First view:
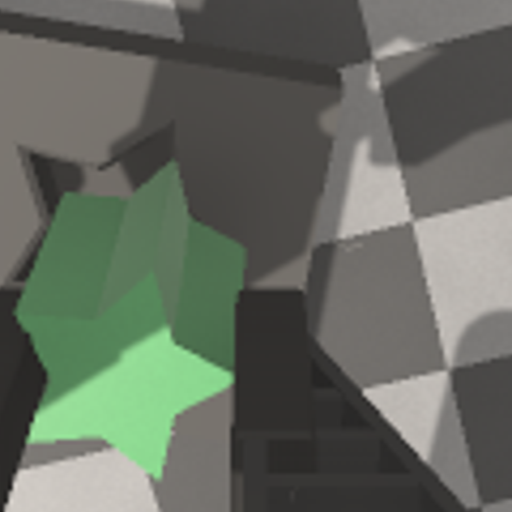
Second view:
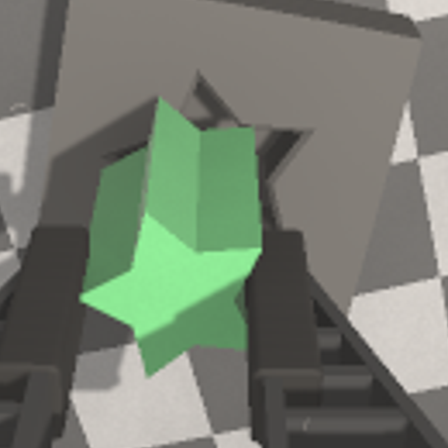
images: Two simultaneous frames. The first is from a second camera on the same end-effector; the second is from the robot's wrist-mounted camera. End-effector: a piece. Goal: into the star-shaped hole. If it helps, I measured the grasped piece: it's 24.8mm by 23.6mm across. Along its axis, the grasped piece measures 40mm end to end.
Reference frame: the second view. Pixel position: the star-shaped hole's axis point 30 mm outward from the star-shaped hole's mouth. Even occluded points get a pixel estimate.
(212, 267)
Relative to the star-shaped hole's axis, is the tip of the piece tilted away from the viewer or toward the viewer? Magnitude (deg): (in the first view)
0.0°
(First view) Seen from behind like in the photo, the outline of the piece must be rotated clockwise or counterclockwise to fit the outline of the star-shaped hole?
clockwise
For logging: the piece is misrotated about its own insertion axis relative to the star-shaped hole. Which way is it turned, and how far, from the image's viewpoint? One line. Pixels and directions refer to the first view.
counterclockwise 9.7 degrees
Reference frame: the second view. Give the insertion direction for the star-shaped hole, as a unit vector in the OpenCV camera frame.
[0.00, -0.44, 0.90]
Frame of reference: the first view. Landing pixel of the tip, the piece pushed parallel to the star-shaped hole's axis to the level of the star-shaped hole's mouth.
(147, 243)
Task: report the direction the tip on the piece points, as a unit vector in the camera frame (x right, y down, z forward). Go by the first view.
[0.00, -0.36, 0.93]
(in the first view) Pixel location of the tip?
(146, 246)
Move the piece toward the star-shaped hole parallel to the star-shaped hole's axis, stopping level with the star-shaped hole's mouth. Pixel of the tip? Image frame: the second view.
(185, 167)
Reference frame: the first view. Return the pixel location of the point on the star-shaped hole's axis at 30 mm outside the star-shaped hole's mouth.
(87, 326)
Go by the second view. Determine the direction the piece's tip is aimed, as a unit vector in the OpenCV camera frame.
[0.01, -0.44, 0.90]
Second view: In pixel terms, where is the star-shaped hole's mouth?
(212, 174)
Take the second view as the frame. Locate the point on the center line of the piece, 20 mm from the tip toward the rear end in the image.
(181, 228)
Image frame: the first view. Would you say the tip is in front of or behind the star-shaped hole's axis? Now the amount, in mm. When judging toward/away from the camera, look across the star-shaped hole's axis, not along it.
0 mm
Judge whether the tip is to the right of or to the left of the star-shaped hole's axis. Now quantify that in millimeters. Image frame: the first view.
5 mm right
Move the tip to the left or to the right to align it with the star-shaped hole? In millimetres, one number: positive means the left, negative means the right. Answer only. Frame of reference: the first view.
5
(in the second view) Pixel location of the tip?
(185, 170)
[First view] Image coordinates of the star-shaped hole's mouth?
(114, 235)
